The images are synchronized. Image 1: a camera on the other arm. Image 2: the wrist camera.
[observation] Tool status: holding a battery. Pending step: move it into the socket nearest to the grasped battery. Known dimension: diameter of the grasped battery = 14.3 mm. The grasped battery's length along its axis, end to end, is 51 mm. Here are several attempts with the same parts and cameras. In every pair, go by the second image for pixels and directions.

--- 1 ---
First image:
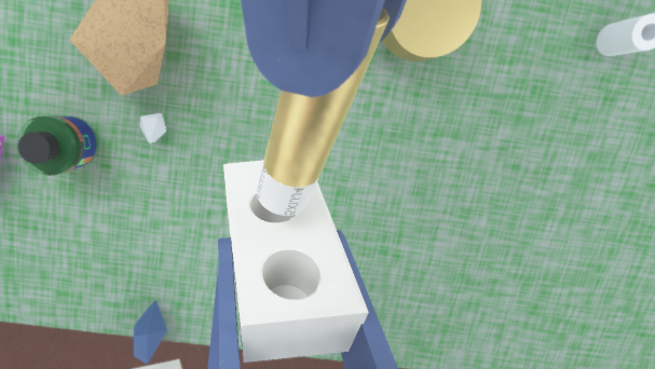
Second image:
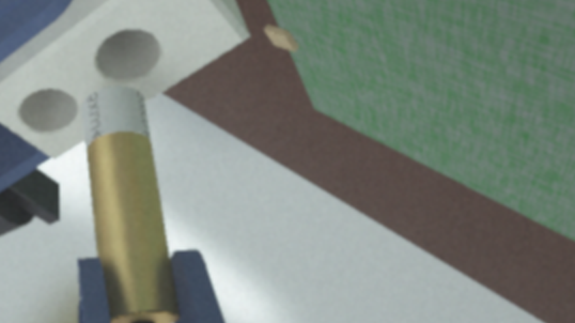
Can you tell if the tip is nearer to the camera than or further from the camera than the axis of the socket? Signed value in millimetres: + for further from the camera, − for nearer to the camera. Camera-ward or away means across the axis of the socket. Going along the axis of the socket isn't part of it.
+4
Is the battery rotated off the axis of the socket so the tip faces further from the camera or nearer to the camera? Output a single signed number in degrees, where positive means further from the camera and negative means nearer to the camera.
-11
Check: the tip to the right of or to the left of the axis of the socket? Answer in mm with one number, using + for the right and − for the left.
-6

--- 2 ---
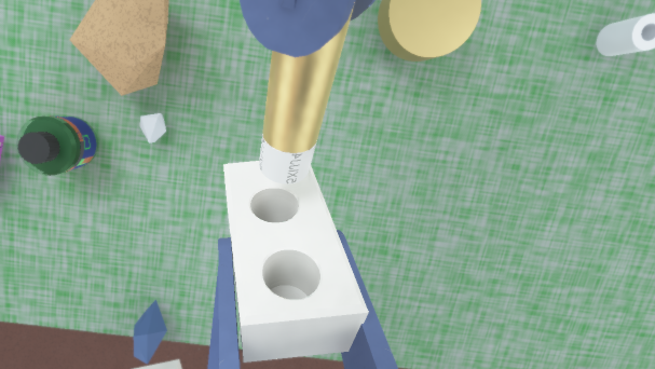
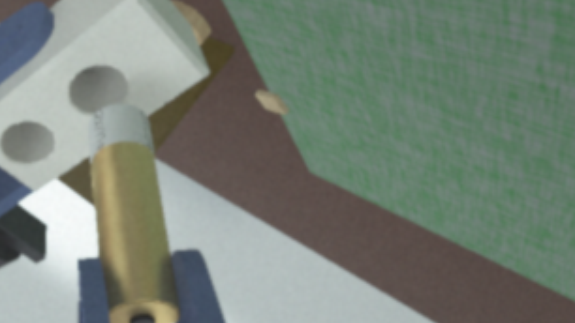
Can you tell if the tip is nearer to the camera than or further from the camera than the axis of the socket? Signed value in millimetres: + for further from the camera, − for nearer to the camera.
+1
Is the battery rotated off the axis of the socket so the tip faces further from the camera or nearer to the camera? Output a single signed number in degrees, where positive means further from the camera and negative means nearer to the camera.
-6
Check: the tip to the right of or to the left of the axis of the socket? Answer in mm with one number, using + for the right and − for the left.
+3

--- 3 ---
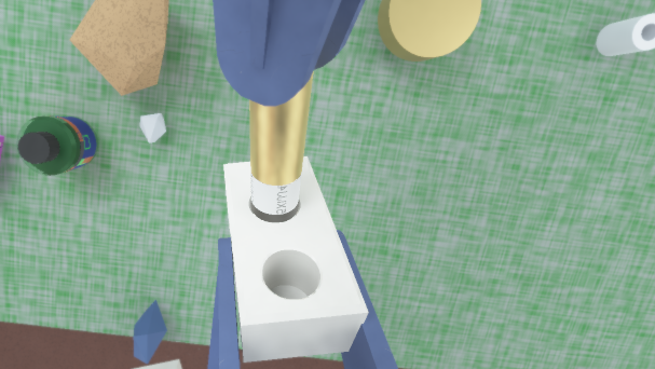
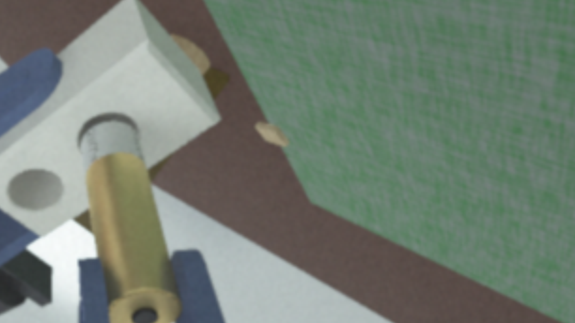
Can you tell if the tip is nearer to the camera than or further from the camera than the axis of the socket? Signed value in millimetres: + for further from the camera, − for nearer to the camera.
0
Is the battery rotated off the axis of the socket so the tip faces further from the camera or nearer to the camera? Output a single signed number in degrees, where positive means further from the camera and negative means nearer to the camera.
0
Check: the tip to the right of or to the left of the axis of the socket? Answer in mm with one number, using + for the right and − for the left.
0
